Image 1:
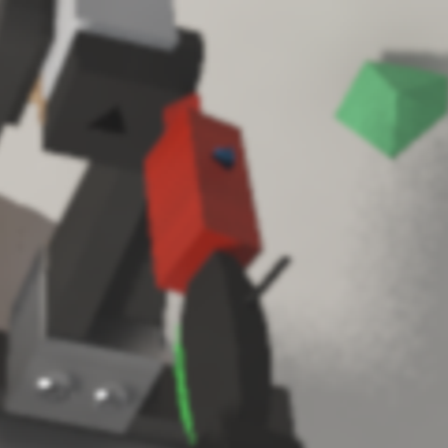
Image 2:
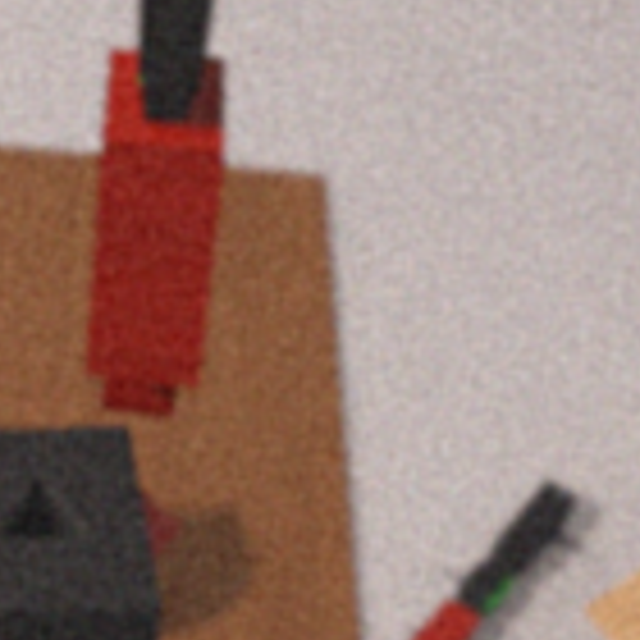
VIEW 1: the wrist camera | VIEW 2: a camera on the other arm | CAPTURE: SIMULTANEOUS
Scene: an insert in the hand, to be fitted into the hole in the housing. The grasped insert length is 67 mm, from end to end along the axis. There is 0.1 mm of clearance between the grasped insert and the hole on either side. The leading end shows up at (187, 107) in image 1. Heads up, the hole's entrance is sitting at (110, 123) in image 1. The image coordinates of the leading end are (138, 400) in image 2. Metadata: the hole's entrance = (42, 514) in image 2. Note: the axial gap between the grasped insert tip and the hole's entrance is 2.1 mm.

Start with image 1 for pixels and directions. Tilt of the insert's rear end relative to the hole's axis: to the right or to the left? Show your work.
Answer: Leading end at (187, 107)
30 mm back along its center line: (220, 338)
If it were straight, that would be at (211, 349)
The difference has a component of 9.2 px to the right
At about 11.65 px/mm, that's 9.2 / 11.65 = 0.8 mm
Its rear end leans asin(0.8 / 30) = 2° that way, so its leading end points to the left
Answer: right

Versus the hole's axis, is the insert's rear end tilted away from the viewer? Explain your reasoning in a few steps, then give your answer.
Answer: If it were straight, the insert would be seen about 44° from end-on
It's seen about 41° from end-on
Its rear end leans 44 - 41 = 3° toward the viewer, so its leading end points away from the viewer
Answer: no

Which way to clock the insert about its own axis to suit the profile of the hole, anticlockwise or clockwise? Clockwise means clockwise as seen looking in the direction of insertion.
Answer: anticlockwise

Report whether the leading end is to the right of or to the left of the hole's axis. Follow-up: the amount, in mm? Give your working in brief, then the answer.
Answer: Leading end at (187, 107), hole at (110, 123)
Gap along the axis ≈ 2.1 mm
Pushed straight in, it lands at (186, 94)
Its miss has a component of 77.1 px to the right
Scale that way ≈ 9.5 px/mm
Offset = 77.1 / 9.5 = 8.1 mm
Answer: right, 8.1 mm

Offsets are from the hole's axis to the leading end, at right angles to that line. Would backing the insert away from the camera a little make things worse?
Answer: No
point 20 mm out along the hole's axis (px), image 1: (116, 272)
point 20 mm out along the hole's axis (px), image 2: (56, 258)
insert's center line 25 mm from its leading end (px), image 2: (169, 51)
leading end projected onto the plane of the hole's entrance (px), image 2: (135, 423)

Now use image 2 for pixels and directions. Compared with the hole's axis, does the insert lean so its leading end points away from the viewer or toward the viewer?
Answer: toward

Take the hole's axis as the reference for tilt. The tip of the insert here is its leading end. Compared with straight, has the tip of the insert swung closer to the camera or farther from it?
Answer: closer
